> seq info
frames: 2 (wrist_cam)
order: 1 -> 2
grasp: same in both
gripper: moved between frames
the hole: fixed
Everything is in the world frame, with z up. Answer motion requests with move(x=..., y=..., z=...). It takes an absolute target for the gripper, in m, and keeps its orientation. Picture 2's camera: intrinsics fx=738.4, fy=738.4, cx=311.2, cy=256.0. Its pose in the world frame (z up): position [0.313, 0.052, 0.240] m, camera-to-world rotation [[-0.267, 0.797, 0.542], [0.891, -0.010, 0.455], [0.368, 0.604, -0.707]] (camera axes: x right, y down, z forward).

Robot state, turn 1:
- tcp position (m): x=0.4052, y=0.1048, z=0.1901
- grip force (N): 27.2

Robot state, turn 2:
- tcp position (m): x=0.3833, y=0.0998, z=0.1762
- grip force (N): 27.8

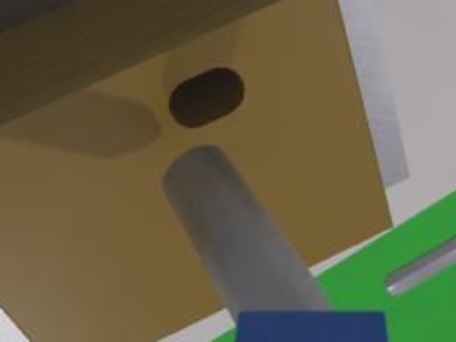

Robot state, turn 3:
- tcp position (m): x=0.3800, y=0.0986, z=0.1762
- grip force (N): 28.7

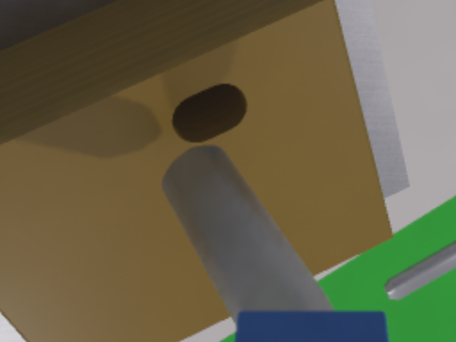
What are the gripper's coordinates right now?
x=0.3800, y=0.0986, z=0.1762
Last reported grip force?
28.7 N
